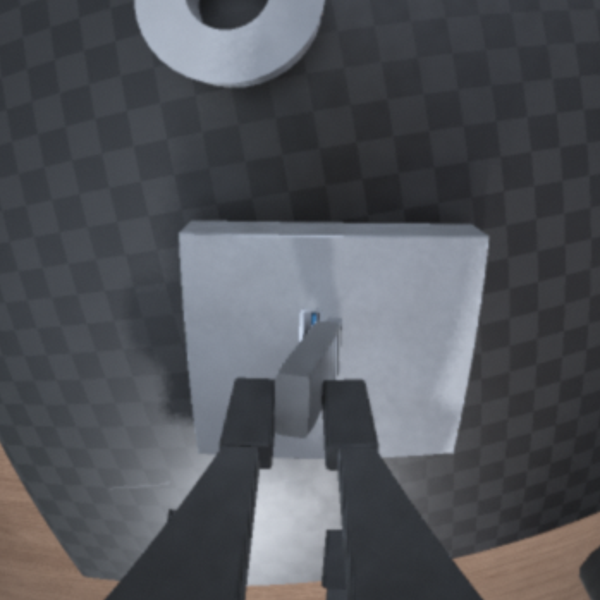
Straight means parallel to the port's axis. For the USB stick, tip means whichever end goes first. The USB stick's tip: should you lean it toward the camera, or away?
toward
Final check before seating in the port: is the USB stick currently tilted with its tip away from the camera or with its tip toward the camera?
It is tilted with its tip 11° away from the camera.
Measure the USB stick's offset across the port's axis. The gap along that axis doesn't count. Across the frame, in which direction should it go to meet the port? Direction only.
left
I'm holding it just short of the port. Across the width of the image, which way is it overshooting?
To the right.
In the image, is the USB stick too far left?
No
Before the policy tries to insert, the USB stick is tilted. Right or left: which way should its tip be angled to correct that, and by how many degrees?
Left, 12 degrees
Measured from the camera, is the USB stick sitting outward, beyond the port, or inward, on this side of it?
Outward
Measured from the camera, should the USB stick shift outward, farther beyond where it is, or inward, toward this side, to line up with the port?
Inward
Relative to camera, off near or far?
Far
